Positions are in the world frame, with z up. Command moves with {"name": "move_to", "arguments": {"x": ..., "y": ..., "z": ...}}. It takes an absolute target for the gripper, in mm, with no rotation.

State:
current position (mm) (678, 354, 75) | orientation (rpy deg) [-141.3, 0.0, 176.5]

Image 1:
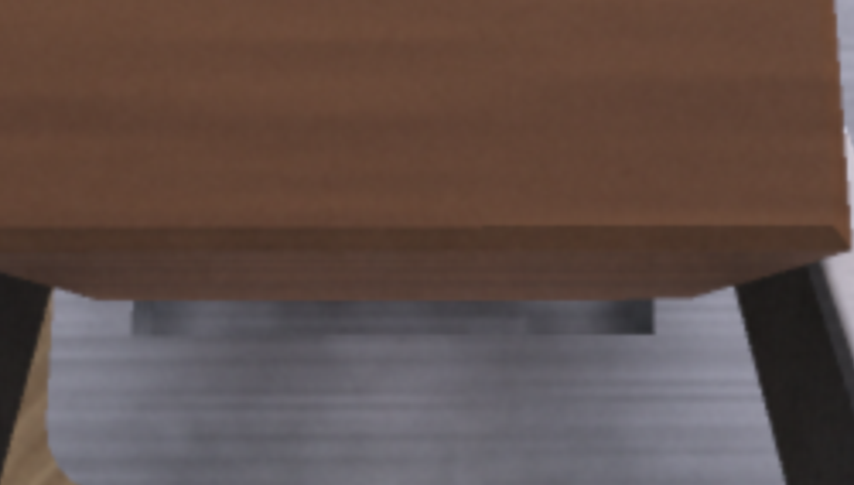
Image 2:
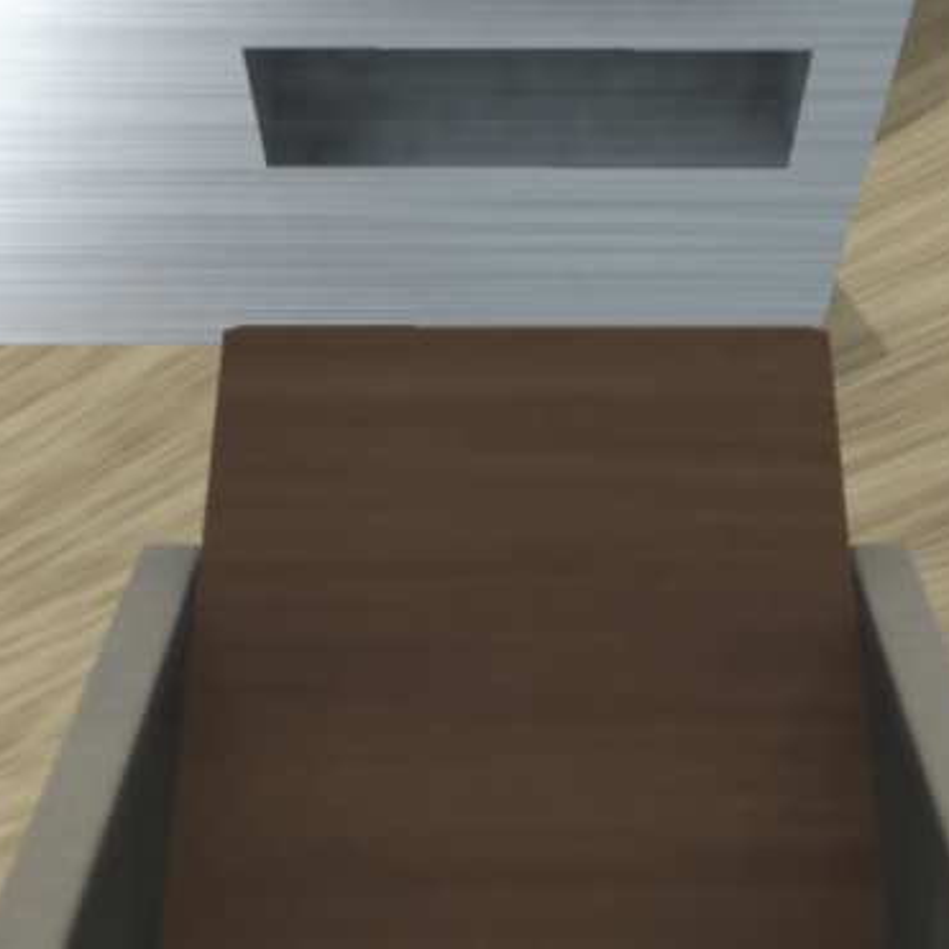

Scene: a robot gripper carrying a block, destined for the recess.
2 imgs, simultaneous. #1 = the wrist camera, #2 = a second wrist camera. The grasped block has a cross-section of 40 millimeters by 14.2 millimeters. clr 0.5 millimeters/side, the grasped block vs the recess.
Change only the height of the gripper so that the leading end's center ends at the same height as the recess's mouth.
{"name": "move_to", "arguments": {"x": 678, "y": 354, "z": 54}}
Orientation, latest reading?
[-141.3, 0.0, 176.5]
